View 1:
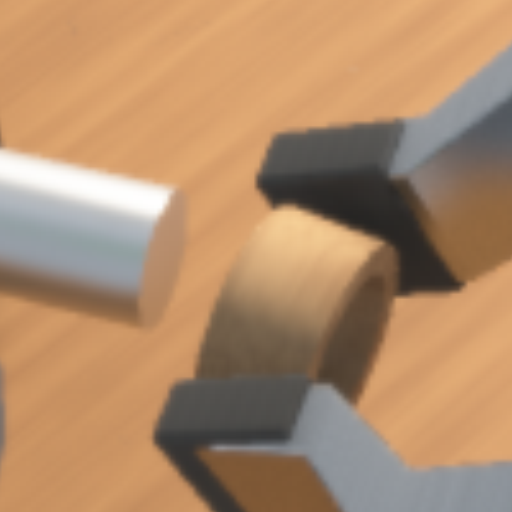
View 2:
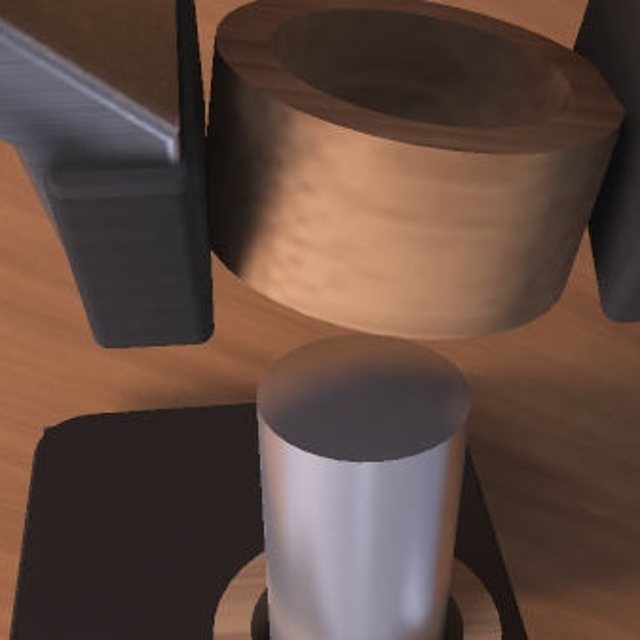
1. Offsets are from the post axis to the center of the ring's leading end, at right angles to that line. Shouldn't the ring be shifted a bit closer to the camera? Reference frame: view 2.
Yes
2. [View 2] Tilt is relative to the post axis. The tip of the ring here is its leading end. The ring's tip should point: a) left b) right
b
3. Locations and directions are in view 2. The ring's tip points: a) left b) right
a
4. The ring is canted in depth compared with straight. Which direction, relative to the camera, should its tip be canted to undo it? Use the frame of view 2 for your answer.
Away from the camera
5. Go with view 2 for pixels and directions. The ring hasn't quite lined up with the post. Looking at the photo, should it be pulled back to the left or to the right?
It should be pulled back to the left.
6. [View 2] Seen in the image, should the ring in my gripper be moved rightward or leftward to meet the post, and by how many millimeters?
Leftward, 1 mm
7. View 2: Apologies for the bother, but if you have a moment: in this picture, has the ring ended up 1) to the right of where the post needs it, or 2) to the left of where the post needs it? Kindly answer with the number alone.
1
